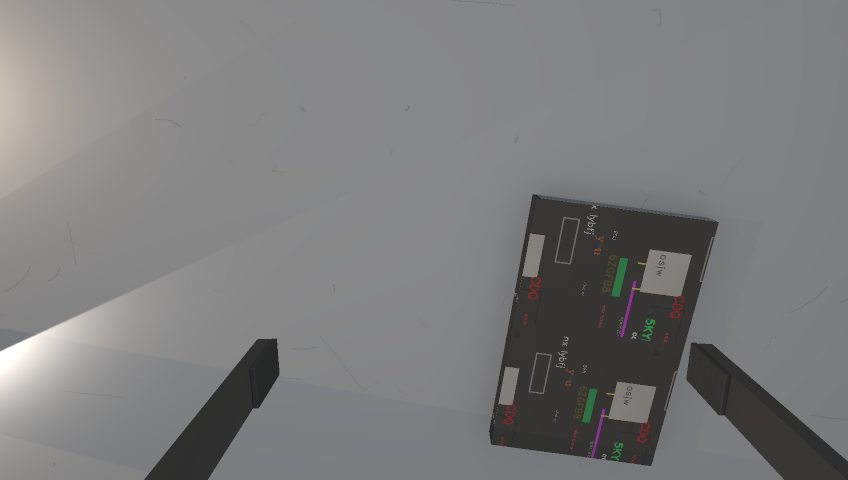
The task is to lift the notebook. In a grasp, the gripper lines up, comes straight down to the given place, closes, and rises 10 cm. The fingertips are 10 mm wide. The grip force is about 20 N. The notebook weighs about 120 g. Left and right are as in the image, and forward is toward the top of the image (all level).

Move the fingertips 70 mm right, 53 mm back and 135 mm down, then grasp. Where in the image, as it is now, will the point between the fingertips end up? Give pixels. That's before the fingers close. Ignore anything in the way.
(592, 333)

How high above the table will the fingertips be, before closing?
9 mm

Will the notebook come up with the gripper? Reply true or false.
true

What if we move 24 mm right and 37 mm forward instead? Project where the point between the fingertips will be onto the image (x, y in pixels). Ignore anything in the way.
(586, 215)
